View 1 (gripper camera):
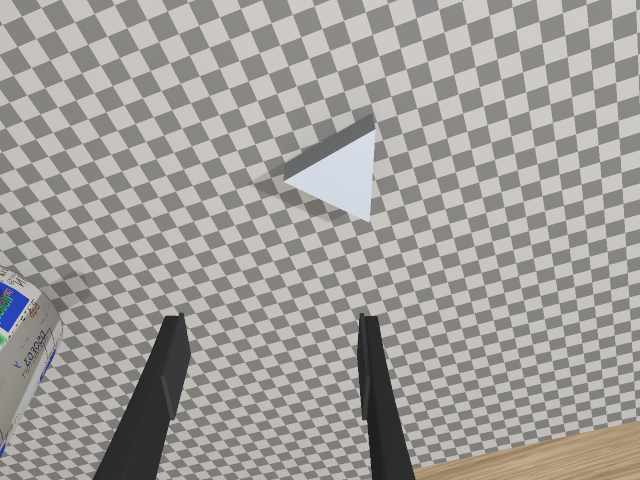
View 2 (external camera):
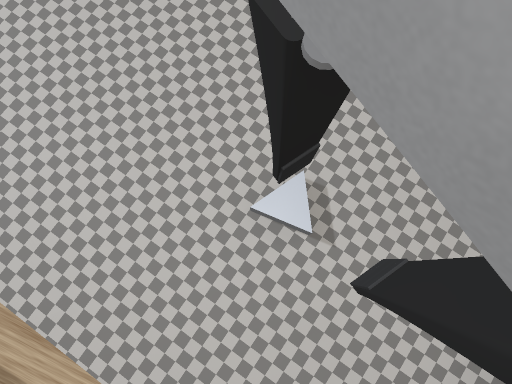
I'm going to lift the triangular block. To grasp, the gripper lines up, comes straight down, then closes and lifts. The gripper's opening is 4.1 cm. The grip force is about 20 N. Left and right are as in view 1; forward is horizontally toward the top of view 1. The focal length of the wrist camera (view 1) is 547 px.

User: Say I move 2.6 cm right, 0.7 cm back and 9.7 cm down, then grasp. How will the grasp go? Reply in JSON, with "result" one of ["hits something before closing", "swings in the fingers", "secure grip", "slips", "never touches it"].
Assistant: {"result": "hits something before closing"}
